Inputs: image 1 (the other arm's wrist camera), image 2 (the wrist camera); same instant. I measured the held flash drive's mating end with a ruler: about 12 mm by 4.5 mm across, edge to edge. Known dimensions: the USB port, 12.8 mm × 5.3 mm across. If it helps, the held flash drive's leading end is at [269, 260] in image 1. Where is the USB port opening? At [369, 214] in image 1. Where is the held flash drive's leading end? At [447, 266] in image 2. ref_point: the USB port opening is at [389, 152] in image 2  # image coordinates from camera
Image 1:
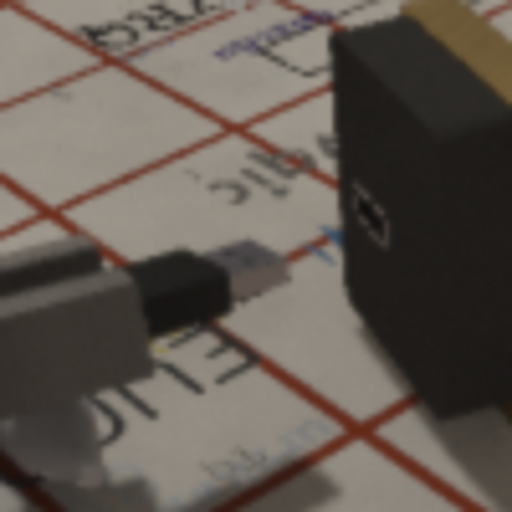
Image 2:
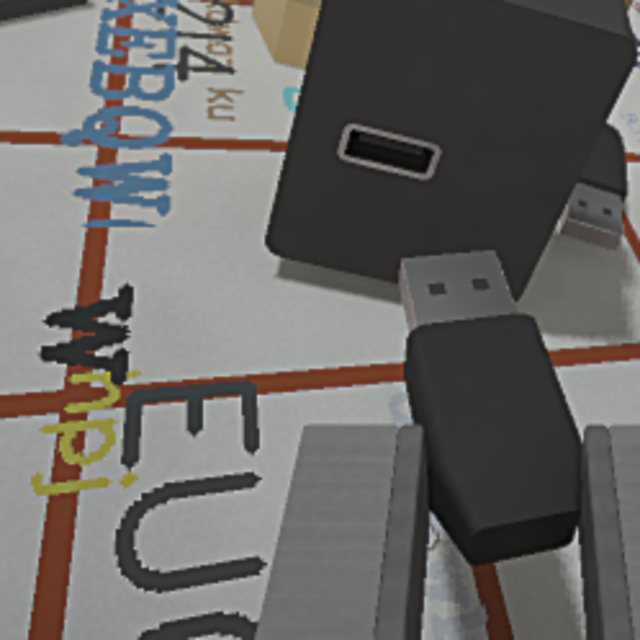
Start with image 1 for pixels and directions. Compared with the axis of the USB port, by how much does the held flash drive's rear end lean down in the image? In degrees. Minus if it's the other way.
+2
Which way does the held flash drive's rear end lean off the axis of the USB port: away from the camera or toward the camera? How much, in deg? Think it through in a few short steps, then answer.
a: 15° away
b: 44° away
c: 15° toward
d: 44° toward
If it were straight, the held flash drive would be seen about 75° from end-on
It's seen about 60° from end-on
Its rear end leans 75 - 60 = 15° toward the camera, so its tip points away from the camera
So: c
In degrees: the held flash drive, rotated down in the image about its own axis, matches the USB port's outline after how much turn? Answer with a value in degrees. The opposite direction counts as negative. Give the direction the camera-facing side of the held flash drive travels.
+10
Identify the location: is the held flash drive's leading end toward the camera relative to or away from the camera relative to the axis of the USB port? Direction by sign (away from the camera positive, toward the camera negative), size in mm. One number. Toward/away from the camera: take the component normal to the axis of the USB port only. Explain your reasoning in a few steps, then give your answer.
Image 1: tip at [269, 260], USB port at [369, 214]
Image 2: tip at [447, 266], USB port at [389, 152]
Let g be the gap along the axis, d the offset away from image 1's camera, and s the offset downward in image 1
s ≈ 3.0 mm
In image 1 it looks 17.6 mm out along the axis: 0.95 g + 0.32 d = 17.6
In image 2 it looks 9.7 mm across the axis (right is positive): -0.88 d + 0.48 s = 9.7
Solving: g = 21.7 mm, d = -9.4 mm
So: -9.4
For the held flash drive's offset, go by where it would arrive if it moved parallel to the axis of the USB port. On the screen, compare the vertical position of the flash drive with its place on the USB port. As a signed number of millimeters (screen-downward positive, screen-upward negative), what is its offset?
+3.0 mm
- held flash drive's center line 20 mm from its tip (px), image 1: [165, 293]
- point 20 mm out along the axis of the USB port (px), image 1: [261, 243]
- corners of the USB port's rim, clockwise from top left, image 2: [351, 128], [435, 149], [426, 175], [343, 154]
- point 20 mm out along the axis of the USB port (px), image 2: [369, 254]
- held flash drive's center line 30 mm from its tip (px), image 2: [512, 496]
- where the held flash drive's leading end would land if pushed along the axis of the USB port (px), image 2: [456, 153]
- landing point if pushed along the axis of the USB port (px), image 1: [391, 226]
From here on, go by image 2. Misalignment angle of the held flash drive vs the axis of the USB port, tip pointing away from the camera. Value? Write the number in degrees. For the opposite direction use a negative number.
+5
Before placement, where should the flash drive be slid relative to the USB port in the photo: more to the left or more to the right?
It should be slid more to the left.
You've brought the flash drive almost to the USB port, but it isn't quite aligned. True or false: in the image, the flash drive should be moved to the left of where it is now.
True
